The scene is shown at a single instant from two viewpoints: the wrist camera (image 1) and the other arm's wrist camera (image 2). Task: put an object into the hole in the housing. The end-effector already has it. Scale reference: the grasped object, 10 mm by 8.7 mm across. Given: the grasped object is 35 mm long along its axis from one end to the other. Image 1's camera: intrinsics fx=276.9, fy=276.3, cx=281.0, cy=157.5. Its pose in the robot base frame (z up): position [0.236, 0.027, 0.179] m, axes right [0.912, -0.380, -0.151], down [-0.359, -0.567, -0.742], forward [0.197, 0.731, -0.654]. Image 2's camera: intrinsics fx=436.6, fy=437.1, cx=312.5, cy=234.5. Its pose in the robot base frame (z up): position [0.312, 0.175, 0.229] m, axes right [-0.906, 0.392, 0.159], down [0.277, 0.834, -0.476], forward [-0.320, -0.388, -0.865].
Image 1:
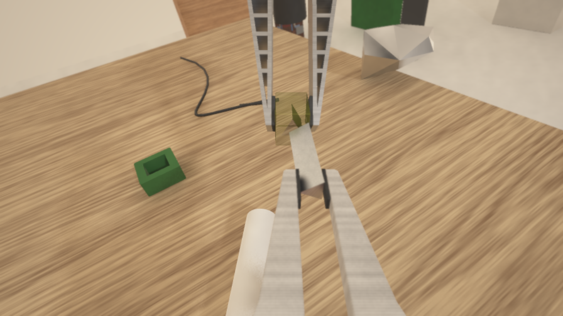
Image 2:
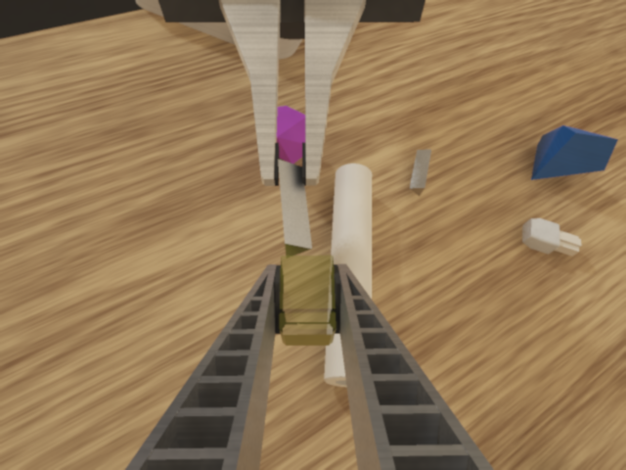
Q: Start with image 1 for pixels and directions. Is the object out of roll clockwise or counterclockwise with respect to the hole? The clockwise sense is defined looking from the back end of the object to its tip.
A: clockwise

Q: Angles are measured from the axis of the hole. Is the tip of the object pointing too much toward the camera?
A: Yes

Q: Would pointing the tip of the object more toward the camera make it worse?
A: Yes
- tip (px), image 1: (301, 131)
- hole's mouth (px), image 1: (292, 130)
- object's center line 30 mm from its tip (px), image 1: (313, 181)
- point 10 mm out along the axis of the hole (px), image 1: (292, 142)
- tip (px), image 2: (294, 250)
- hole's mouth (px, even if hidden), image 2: (307, 265)
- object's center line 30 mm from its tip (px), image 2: (287, 178)
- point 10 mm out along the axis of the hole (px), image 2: (306, 237)
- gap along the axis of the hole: 4.5 mm
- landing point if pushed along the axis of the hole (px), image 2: (294, 263)
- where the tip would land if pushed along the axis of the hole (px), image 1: (301, 126)
